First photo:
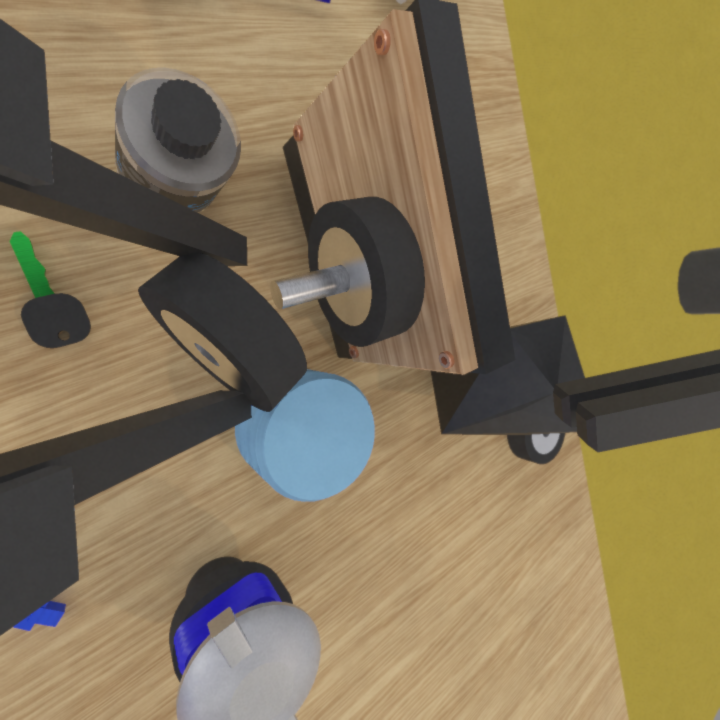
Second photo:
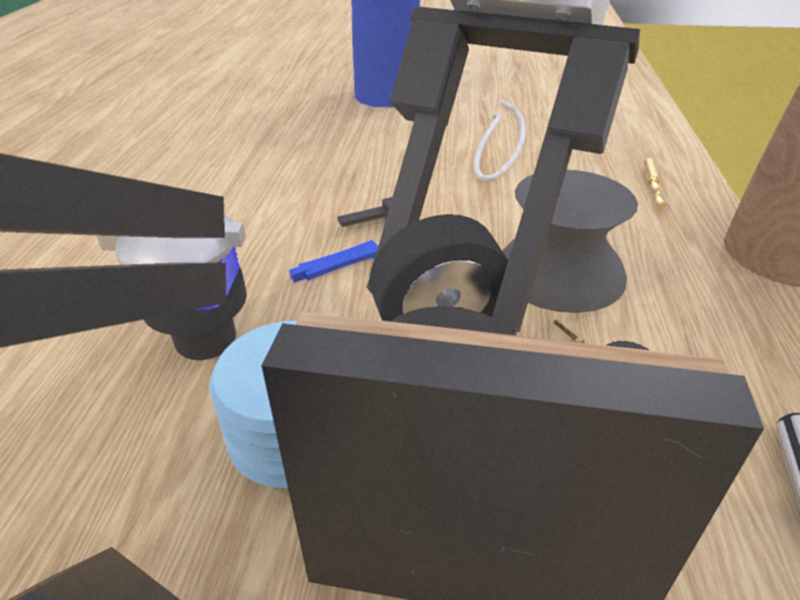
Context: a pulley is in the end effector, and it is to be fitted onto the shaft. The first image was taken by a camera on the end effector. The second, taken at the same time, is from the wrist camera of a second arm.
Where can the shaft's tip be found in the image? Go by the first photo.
[276, 295]

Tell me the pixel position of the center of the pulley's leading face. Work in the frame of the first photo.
[246, 318]

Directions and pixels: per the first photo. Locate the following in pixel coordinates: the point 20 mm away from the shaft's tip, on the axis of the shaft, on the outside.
[217, 310]

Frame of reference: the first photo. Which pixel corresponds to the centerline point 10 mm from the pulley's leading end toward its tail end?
[223, 339]

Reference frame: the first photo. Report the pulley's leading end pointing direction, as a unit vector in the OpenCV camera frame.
[0.59, -0.70, 0.40]

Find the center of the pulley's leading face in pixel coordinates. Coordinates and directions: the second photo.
[448, 298]

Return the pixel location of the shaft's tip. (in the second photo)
[458, 317]

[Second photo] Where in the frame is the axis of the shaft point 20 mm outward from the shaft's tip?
[463, 283]

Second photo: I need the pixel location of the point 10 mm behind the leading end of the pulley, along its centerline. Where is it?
[439, 281]

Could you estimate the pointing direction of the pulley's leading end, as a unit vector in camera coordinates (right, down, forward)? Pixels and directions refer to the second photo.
[0.27, 0.66, -0.70]

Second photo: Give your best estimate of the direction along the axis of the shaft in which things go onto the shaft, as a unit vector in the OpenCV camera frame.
[-0.17, 0.62, -0.77]

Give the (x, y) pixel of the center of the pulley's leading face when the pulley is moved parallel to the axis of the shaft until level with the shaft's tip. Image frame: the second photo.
[444, 318]

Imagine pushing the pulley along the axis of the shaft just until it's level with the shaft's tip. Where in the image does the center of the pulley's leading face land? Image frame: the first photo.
[279, 309]

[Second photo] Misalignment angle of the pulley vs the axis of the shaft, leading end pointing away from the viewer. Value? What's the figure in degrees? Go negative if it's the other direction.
+2

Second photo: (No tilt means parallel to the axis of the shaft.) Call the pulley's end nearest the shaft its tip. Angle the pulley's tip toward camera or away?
toward

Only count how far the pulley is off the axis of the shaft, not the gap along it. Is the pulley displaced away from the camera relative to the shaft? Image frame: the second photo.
Yes
